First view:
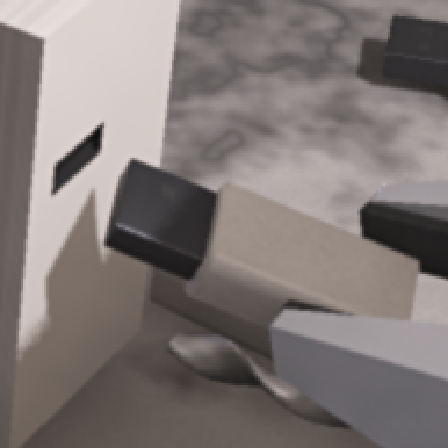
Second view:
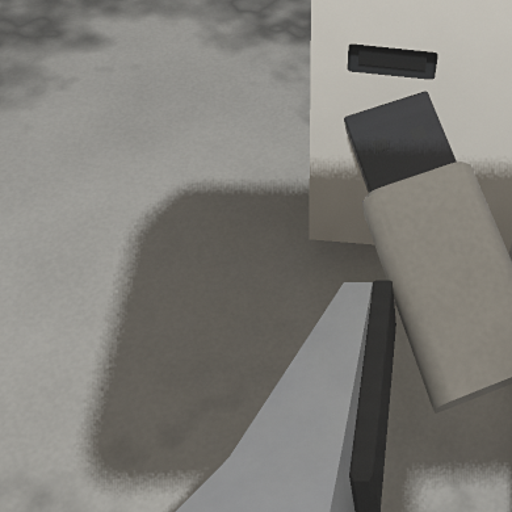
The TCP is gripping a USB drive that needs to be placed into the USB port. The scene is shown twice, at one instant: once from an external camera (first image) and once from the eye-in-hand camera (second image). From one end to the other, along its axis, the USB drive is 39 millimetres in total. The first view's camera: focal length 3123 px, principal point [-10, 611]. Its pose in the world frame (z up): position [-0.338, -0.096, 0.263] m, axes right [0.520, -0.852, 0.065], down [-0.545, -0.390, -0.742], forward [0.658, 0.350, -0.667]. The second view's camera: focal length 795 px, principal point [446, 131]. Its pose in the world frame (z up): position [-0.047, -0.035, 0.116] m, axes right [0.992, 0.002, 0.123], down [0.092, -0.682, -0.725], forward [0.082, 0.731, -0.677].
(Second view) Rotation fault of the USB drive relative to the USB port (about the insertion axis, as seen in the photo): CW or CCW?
CCW
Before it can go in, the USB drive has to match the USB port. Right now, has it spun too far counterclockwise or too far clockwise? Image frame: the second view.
counterclockwise
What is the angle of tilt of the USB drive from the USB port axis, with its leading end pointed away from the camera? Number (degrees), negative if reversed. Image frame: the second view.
-20
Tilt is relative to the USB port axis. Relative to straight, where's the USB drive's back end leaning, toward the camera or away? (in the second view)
It's leaning away from the camera.
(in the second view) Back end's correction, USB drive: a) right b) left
b
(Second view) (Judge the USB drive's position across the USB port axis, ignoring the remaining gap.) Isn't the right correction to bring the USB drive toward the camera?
Yes
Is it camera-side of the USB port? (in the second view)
No.
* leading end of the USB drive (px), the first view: [116, 201]
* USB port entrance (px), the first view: [77, 159]
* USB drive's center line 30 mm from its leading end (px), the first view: [334, 290]
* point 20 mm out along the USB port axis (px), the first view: [218, 214]
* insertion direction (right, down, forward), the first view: [-0.85, -0.39, 0.35]
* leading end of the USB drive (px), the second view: [386, 110]
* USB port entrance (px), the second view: [392, 62]
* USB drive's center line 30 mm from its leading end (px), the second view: [465, 315]
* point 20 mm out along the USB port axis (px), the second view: [383, 163]
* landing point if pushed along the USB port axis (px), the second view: [388, 81]
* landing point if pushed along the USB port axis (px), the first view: [74, 184]
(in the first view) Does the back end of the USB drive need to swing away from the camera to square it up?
No
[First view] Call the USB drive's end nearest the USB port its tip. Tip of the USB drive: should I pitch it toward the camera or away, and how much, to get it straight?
Away, 31°
